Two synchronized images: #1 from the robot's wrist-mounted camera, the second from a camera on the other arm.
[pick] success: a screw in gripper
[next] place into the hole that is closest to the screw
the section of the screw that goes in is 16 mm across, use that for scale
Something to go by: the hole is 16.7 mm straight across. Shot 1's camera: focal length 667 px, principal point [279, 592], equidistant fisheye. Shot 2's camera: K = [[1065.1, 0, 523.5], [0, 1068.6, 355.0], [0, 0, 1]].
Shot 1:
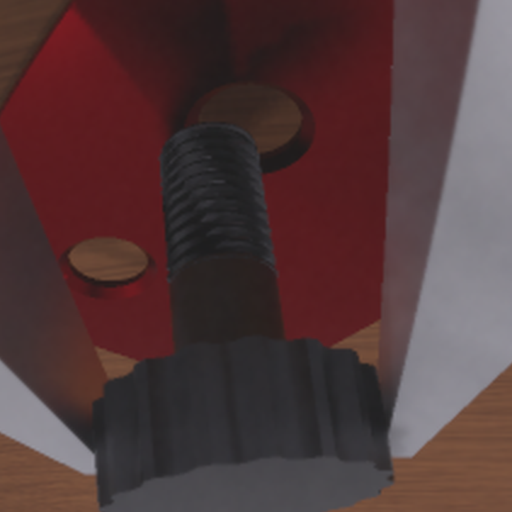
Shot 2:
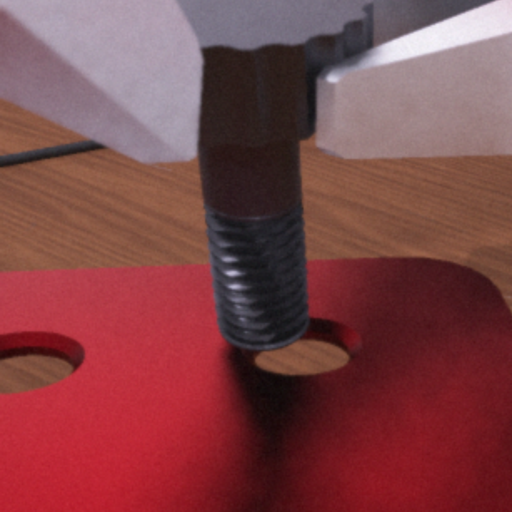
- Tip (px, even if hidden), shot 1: [208, 151]
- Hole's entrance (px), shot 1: [250, 130]
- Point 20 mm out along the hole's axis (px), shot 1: [249, 216]
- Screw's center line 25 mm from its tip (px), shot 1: [222, 276]
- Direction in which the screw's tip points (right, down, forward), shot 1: [-0.12, -0.99, 0.07]
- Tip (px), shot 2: [264, 325]
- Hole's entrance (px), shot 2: [301, 344]
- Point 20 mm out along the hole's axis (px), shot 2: [298, 238]
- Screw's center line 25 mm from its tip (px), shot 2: [253, 201]
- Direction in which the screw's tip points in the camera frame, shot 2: [-0.08, 0.78, 0.62]
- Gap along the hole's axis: 2.2 mm
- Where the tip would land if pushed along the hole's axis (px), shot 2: [264, 337]
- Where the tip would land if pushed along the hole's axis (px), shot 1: [209, 143]
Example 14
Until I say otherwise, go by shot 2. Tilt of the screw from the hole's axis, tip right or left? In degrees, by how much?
1° right
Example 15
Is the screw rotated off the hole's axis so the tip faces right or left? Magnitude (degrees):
1° right
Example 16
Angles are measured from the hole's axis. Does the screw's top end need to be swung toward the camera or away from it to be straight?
The top end needs to be swung away from the camera.
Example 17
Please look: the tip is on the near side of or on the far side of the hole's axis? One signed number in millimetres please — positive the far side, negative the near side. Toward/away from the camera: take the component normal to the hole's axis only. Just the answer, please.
+3.2
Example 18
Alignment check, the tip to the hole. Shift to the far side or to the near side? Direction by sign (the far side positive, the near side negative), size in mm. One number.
-3.2
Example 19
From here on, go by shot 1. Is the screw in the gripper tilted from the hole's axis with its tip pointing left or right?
Left
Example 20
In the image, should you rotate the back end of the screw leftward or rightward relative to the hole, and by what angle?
Leftward, 6°
